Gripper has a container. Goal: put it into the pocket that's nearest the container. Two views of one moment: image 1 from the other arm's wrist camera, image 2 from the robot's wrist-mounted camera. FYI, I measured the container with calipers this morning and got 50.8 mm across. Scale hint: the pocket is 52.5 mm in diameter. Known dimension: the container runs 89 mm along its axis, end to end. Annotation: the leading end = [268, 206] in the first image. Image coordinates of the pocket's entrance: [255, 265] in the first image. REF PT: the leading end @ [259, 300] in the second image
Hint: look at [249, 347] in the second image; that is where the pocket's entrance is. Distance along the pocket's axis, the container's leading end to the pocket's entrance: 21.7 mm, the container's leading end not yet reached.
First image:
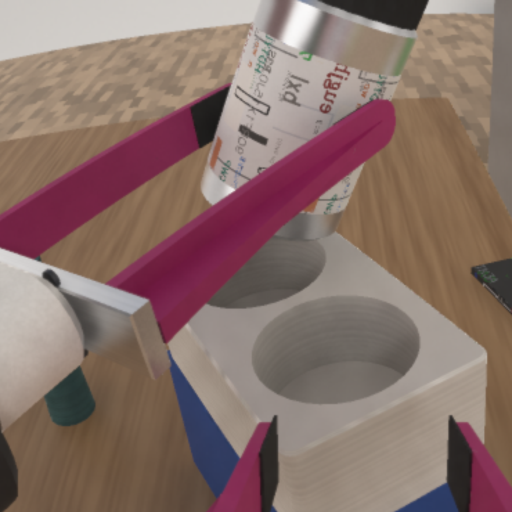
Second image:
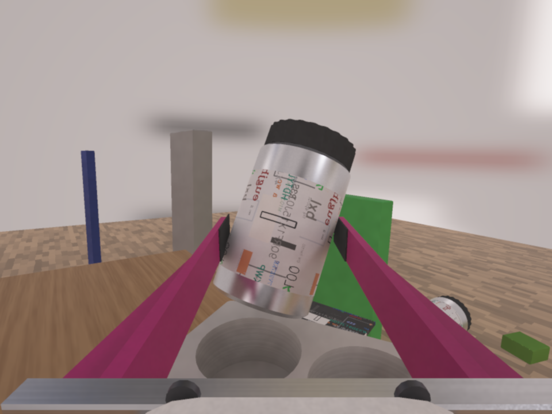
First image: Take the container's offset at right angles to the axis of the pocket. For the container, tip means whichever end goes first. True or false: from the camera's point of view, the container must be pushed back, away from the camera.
False

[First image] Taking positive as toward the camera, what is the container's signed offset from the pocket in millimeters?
-2 mm

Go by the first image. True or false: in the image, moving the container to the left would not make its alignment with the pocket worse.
True

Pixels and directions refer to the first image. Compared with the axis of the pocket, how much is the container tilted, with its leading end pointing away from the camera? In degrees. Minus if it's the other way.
-1

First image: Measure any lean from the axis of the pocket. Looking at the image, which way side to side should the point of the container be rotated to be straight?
Right

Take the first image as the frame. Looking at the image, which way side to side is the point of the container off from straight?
Left

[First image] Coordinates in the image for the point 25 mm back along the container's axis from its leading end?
[291, 143]

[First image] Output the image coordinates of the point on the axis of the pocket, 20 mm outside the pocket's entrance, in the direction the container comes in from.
[245, 218]

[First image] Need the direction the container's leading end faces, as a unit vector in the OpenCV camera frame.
[-0.35, 0.74, 0.57]

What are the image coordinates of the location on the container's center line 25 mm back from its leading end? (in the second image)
[275, 253]

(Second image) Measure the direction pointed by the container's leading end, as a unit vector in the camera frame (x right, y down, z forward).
[-0.32, 0.94, -0.13]

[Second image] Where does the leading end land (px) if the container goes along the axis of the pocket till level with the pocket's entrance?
[259, 337]

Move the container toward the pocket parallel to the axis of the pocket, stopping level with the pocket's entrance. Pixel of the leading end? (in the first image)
[278, 258]
